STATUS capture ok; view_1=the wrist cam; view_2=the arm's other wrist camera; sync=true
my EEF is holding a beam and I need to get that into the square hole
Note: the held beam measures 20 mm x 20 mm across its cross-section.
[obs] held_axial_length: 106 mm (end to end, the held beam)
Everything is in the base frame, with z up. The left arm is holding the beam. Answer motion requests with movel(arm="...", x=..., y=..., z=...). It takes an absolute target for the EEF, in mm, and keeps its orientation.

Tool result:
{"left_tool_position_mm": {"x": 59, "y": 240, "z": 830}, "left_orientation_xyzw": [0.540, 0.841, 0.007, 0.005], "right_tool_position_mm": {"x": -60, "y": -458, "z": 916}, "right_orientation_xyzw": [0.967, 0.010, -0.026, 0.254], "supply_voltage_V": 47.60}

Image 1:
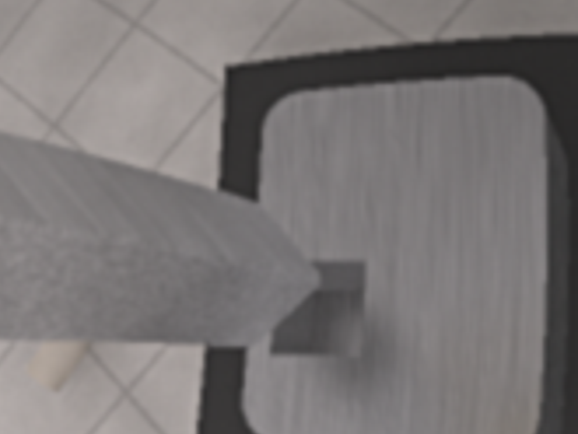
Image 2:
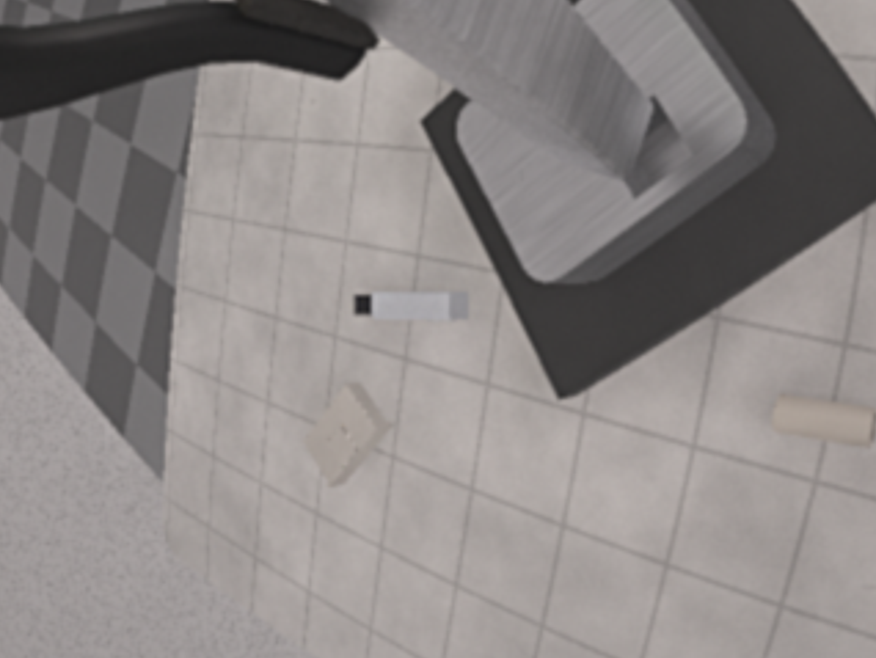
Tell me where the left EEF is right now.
{"x": 59, "y": 240, "z": 830}

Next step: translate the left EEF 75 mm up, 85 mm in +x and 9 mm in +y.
movel(arm="left", x=144, y=249, z=905)

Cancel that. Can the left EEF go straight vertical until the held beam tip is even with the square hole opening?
movel(arm="left", x=59, y=240, z=803)

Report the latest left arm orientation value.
[0.540, 0.841, 0.007, 0.005]
